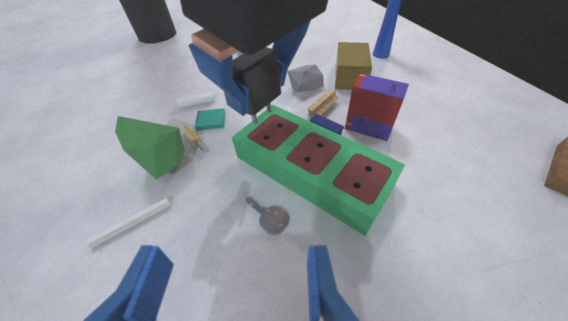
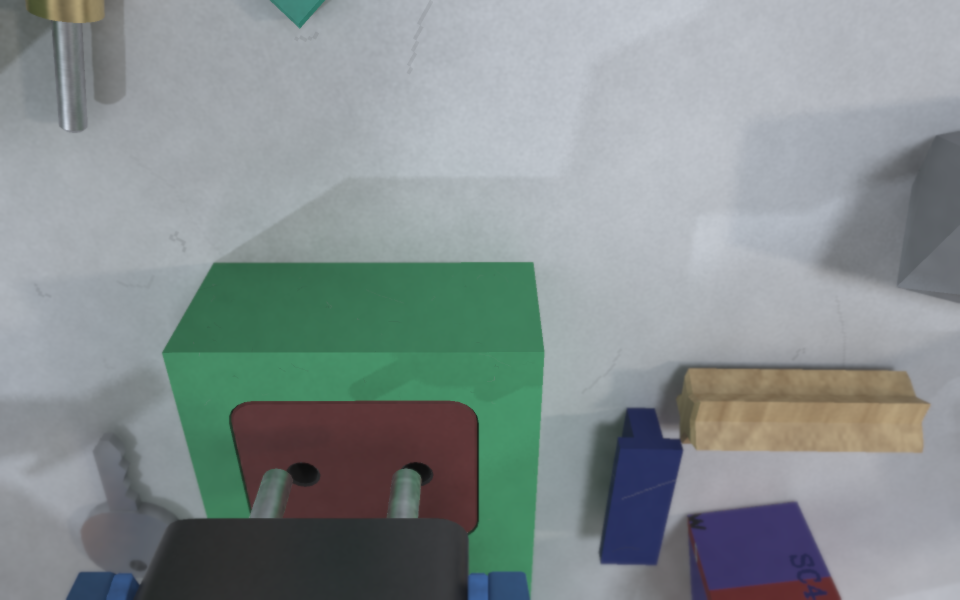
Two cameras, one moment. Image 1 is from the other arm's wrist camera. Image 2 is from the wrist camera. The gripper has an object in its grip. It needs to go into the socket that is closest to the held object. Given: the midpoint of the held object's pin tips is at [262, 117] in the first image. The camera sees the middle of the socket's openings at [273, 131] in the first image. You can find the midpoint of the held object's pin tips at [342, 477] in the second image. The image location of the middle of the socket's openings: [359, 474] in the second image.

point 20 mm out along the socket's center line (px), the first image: [271, 113]
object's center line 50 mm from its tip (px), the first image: [252, 62]
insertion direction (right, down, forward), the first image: [0.04, 0.64, 0.76]
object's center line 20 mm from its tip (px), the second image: [318, 589]
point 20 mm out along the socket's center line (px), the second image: [342, 574]
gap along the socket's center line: 11.3 mm
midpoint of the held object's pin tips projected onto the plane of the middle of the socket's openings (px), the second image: [353, 425]
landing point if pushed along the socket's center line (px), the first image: [264, 126]
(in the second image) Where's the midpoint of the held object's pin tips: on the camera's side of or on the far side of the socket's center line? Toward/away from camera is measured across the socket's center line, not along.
camera's side
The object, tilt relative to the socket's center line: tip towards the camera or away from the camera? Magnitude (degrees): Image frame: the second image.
away, 2°
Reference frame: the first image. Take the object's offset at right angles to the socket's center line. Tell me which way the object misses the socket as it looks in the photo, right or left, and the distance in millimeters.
Left, 7.8 millimeters
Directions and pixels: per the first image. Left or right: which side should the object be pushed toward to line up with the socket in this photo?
right
